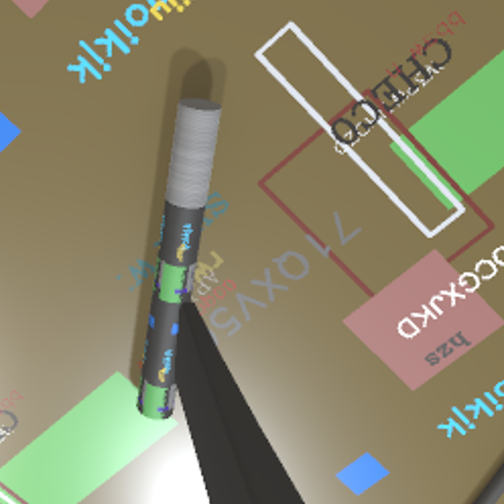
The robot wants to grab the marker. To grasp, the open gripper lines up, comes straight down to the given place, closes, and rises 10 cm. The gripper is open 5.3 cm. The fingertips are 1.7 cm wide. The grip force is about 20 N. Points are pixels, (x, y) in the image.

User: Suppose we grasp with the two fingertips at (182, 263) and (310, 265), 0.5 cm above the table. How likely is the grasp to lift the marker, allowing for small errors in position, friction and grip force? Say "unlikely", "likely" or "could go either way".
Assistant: unlikely
